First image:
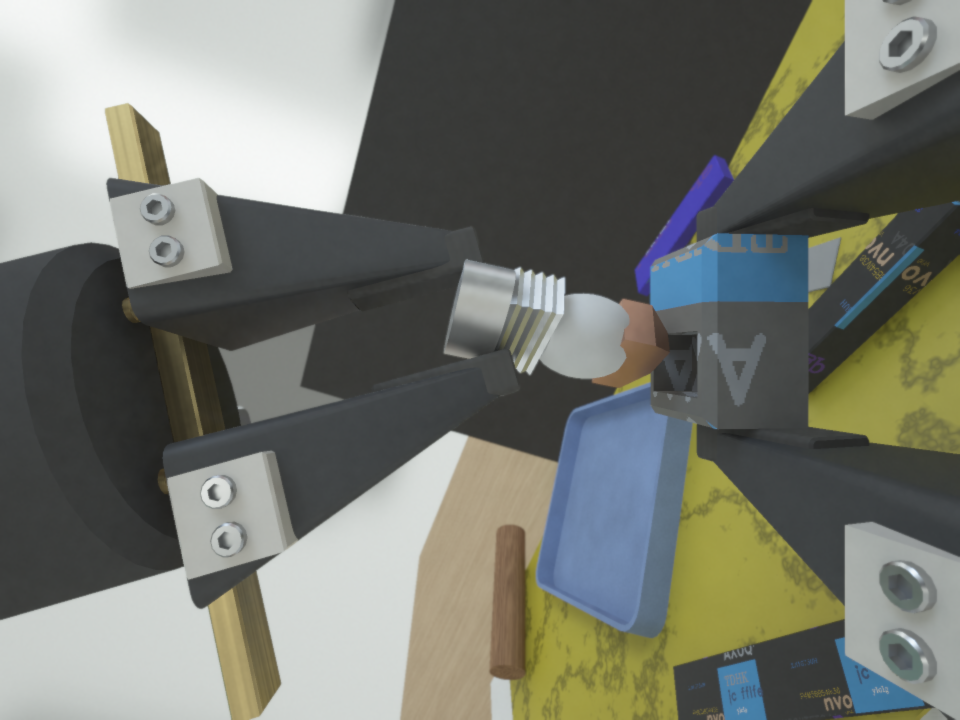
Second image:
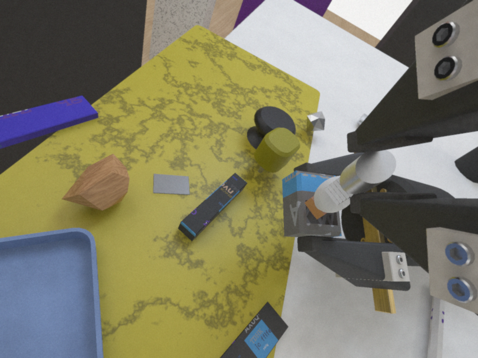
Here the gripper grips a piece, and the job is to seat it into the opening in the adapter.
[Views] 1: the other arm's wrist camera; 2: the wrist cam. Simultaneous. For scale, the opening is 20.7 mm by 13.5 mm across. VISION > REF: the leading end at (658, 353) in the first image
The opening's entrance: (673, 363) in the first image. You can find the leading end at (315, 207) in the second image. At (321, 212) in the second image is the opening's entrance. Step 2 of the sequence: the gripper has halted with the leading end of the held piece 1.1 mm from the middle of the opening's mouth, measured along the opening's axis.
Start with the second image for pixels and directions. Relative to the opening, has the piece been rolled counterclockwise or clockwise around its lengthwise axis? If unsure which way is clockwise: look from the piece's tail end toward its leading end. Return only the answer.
counterclockwise

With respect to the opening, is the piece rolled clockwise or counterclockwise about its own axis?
counterclockwise
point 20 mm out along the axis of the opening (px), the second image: (344, 206)
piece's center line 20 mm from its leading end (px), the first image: (574, 335)
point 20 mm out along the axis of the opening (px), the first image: (584, 363)

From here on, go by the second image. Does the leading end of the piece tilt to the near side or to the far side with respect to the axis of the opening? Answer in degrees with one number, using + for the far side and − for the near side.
-4

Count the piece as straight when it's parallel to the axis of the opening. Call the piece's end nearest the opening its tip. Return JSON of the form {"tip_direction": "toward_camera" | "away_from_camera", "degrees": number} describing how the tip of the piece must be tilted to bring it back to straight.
{"tip_direction": "away_from_camera", "degrees": 4}

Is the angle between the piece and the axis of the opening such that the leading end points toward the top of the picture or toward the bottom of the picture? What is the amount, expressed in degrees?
down, 11°
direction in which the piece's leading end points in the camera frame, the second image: [-0.31, 0.48, 0.82]
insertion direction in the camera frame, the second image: [-0.30, 0.30, 0.91]

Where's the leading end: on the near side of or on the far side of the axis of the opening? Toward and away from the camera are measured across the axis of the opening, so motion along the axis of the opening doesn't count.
near side

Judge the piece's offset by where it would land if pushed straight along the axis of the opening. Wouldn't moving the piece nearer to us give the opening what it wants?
No

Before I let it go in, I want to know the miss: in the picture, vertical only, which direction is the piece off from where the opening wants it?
Up

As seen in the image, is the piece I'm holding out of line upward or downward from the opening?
upward
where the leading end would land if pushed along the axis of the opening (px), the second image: (314, 208)
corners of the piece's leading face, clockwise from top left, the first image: (667, 332), (669, 352), (650, 373), (648, 354)

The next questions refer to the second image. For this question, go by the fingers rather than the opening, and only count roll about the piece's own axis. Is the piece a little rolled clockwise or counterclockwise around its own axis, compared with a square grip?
counterclockwise
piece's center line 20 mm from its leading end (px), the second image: (336, 192)
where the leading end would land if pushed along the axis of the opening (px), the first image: (663, 353)
